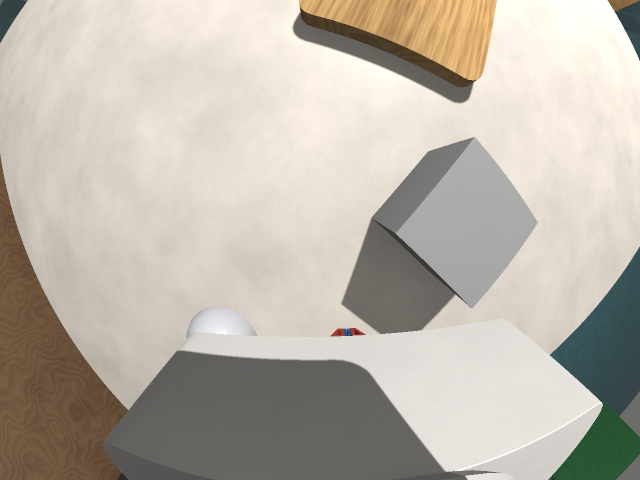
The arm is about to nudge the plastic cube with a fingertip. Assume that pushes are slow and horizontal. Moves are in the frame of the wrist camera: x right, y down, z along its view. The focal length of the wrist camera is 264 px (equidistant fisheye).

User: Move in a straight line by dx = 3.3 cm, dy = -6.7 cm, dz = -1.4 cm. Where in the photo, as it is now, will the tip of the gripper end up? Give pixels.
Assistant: (418, 203)

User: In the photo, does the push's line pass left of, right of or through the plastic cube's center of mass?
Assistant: Left of it

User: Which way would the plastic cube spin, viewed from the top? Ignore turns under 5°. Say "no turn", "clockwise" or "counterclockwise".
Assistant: clockwise

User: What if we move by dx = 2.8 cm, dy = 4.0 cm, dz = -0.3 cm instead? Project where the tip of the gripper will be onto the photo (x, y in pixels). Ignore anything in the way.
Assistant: (392, 395)
